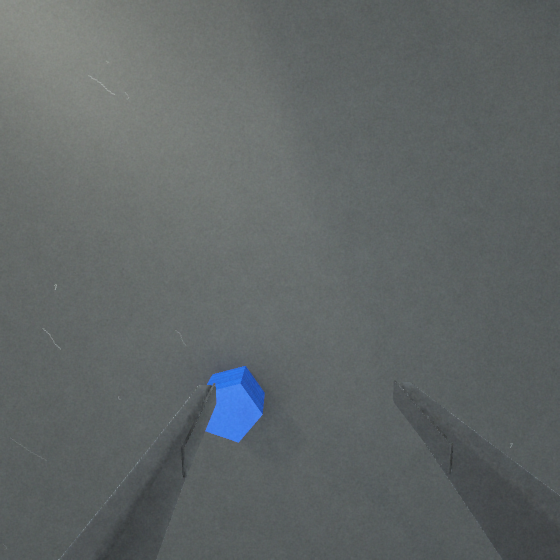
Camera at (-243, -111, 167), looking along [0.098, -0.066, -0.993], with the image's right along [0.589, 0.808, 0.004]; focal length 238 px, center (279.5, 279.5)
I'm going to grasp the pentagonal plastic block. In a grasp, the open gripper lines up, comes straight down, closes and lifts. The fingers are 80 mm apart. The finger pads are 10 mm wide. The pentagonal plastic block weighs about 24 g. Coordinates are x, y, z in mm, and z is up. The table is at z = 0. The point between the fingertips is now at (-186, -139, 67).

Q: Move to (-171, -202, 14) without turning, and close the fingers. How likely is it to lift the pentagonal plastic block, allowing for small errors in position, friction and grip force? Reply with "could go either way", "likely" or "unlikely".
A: likely
